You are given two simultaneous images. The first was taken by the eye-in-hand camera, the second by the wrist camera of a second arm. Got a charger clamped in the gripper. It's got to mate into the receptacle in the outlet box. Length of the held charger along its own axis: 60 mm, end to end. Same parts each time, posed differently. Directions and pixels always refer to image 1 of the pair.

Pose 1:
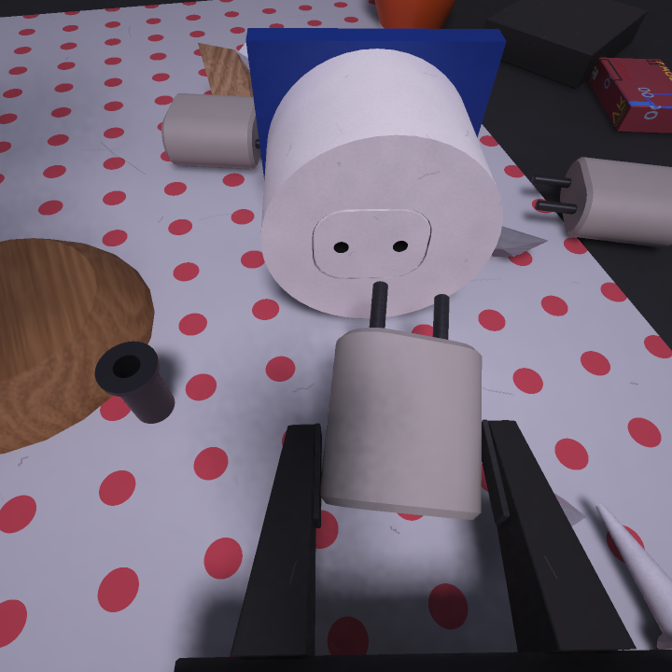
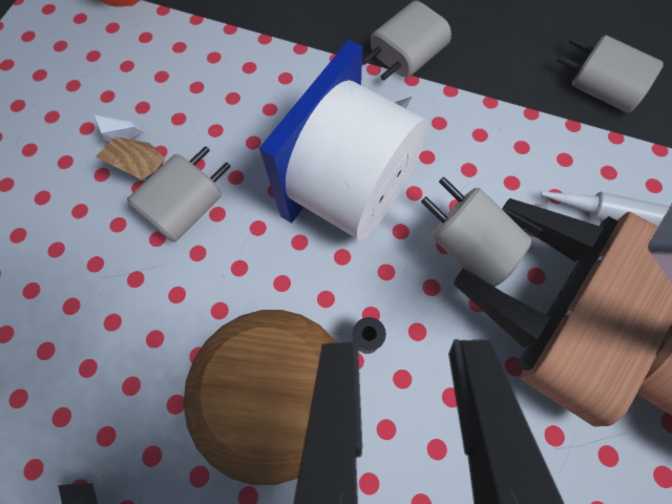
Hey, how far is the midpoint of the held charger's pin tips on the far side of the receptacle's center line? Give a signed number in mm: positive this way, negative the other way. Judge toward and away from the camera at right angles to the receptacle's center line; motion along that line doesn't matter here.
-0.5
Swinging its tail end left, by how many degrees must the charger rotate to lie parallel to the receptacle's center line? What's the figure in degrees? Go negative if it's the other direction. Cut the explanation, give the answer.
-12
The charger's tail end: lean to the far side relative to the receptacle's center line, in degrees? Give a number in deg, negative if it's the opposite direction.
14
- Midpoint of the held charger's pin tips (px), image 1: (411, 290)
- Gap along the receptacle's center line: 20.8 mm

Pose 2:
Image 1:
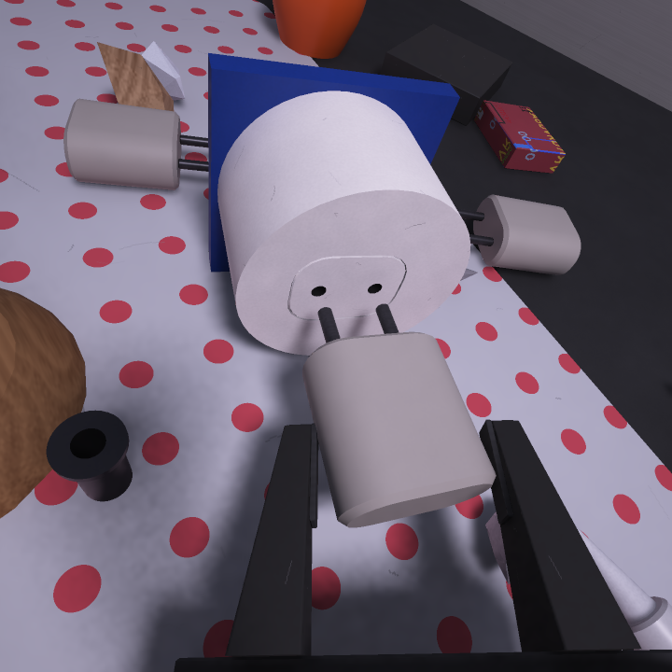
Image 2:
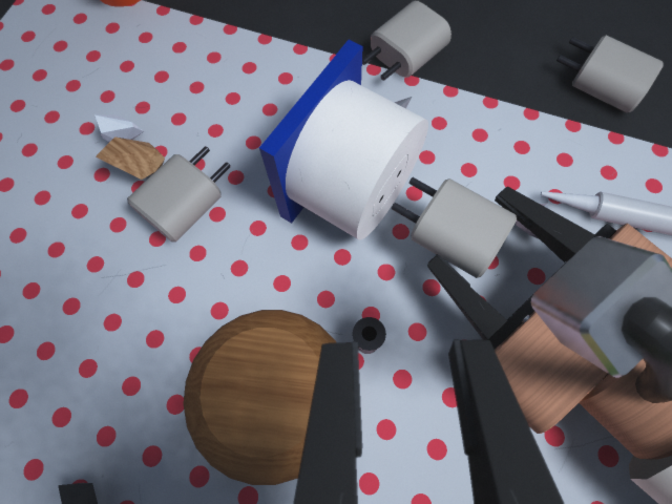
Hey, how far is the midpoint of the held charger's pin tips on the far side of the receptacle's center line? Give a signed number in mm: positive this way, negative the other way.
0.2
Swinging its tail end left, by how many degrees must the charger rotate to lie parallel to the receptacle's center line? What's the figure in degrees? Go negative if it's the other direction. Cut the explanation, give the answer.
0
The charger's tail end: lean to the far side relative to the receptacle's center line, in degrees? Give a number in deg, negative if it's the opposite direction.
0
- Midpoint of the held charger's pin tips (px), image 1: (353, 308)
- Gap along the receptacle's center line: 7.4 mm

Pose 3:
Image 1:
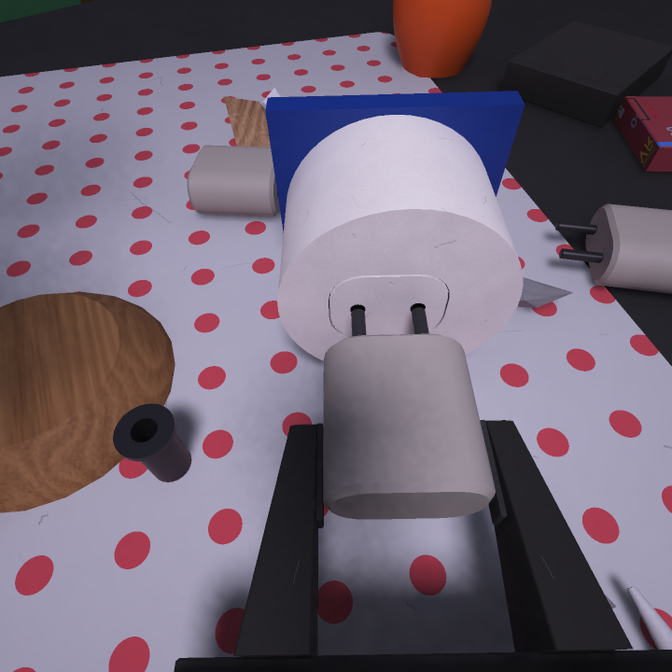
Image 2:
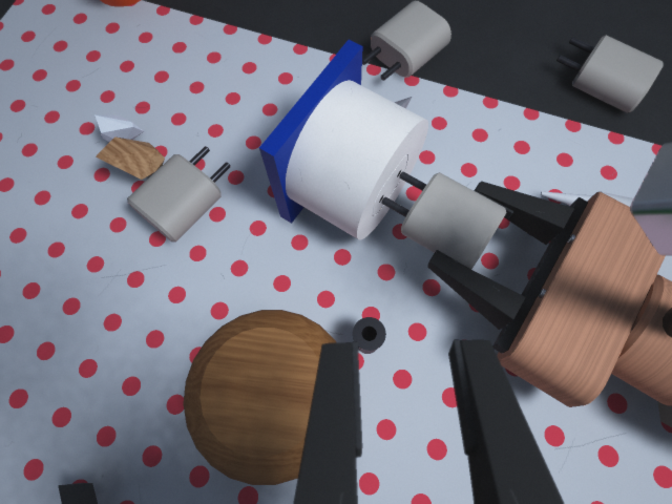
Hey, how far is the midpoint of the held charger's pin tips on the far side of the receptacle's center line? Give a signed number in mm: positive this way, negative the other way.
0.0
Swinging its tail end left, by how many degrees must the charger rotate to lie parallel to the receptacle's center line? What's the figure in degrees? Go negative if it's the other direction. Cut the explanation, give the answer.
0
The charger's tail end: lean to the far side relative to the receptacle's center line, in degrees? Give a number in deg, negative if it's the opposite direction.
0
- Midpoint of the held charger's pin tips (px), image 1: (388, 311)
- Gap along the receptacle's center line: 1.1 mm

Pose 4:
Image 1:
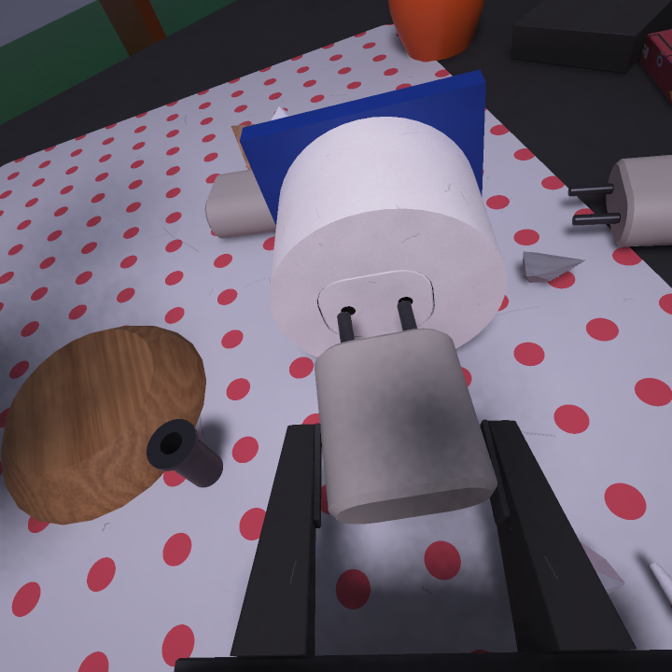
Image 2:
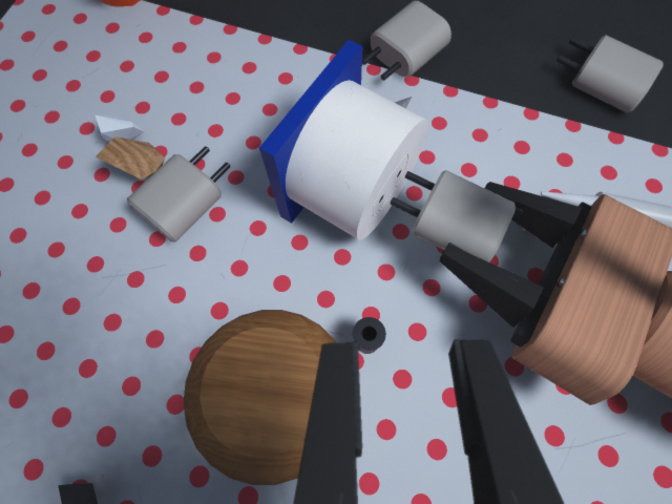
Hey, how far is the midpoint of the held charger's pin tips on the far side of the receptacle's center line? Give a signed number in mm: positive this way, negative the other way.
-4.9
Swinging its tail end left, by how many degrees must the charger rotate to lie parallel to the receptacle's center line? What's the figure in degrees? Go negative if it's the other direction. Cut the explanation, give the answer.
5
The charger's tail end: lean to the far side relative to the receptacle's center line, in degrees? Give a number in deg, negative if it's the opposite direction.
3
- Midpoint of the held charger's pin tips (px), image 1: (373, 309)
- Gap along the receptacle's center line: 5.2 mm

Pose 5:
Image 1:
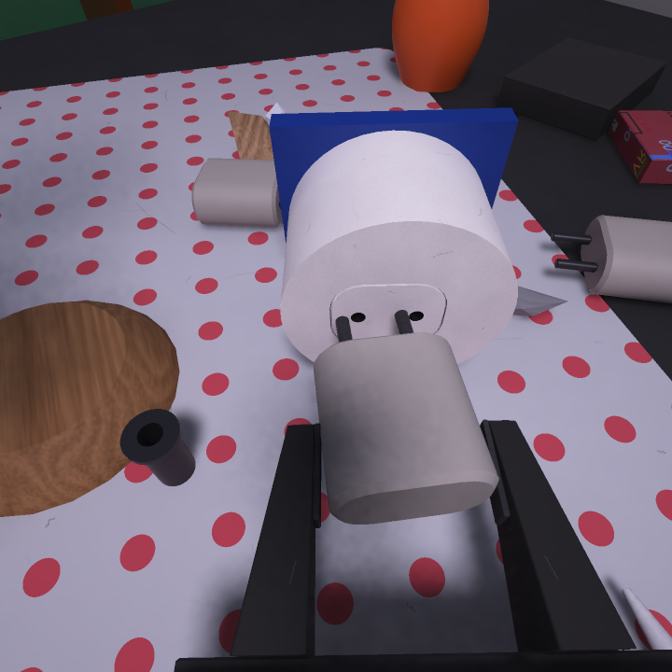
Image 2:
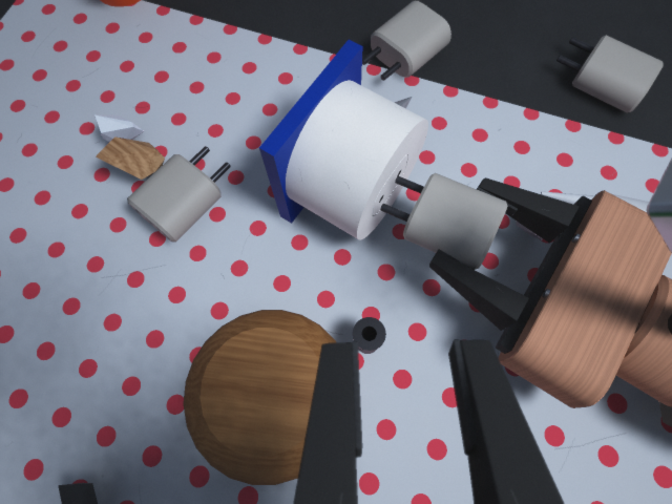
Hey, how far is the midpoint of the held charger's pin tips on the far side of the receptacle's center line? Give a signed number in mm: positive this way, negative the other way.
-3.5
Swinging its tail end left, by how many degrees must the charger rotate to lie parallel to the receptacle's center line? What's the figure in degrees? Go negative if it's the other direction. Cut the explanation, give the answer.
6
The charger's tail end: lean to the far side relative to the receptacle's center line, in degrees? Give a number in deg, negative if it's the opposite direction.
-1
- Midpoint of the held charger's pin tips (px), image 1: (371, 316)
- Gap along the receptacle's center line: 2.2 mm

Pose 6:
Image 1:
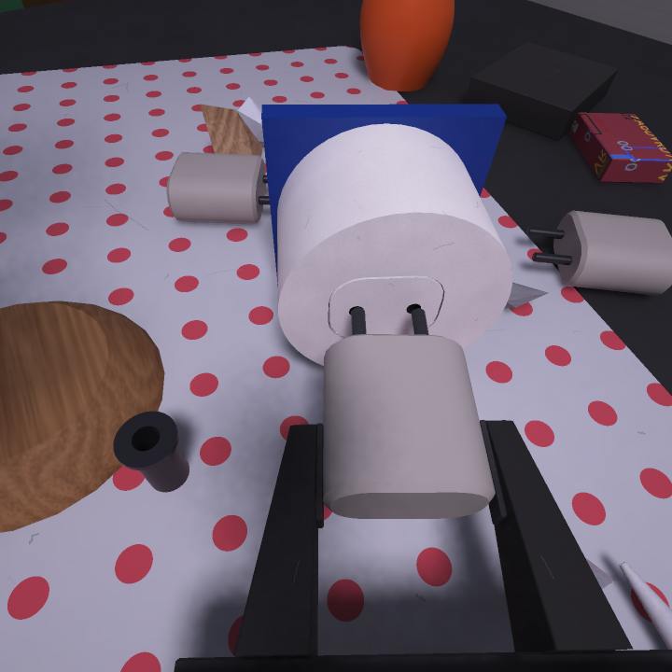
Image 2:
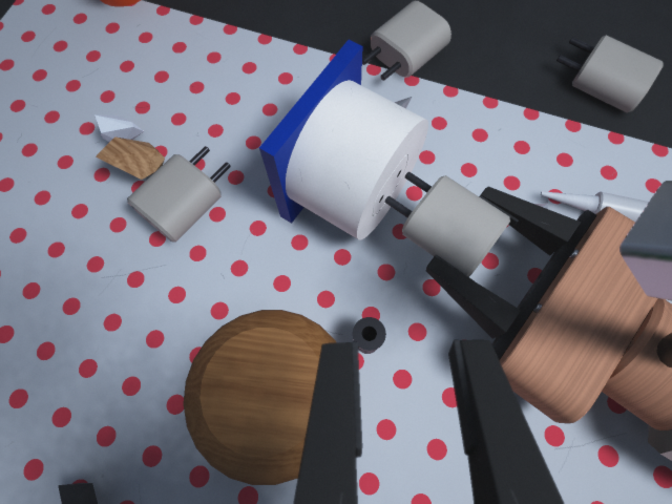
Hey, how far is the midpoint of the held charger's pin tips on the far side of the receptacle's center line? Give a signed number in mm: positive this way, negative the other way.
-3.4
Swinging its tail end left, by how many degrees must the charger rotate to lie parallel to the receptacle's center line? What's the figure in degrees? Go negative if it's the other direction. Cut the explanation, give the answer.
-5
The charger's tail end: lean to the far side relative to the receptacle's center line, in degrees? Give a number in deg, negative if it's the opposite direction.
0
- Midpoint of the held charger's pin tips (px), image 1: (388, 311)
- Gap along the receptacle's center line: 3.8 mm
